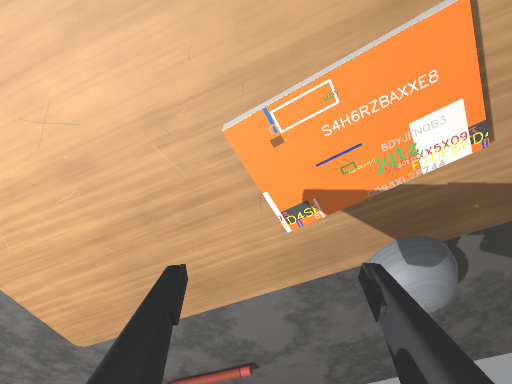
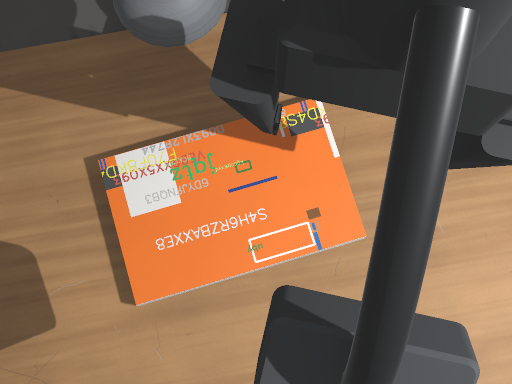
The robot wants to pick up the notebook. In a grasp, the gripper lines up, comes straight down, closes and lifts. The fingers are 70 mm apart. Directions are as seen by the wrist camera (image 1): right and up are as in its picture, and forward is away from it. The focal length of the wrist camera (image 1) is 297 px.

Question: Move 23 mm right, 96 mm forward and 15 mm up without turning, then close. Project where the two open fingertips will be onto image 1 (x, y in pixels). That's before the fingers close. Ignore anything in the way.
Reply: (249, 215) and (345, 215)

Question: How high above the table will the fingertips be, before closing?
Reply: 5 mm

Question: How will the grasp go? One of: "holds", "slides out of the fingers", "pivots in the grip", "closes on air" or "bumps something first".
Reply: slides out of the fingers

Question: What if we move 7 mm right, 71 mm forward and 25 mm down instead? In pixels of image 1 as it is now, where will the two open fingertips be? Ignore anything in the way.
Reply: (223, 280) and (332, 279)

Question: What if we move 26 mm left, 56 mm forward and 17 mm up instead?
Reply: (164, 216) and (282, 216)
